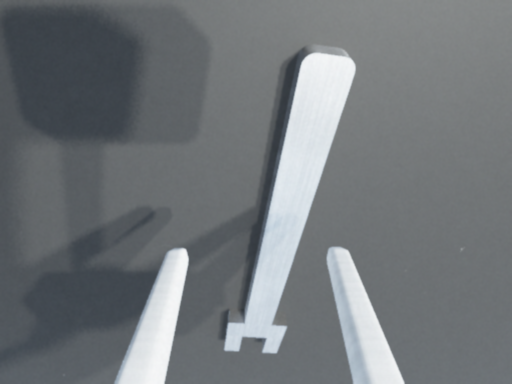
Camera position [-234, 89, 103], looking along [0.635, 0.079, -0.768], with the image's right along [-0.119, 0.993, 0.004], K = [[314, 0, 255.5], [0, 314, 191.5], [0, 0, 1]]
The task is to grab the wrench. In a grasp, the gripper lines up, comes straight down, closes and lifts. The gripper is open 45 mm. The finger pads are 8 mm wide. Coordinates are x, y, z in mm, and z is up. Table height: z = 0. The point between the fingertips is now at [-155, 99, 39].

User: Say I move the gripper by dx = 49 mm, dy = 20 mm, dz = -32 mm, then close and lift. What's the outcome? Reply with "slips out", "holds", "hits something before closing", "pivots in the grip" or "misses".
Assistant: holds

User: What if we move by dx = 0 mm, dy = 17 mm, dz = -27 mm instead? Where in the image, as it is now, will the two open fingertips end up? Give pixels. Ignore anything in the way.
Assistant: [243, 202] and [358, 201]

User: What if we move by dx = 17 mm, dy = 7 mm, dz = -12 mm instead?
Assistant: [211, 259] and [328, 258]
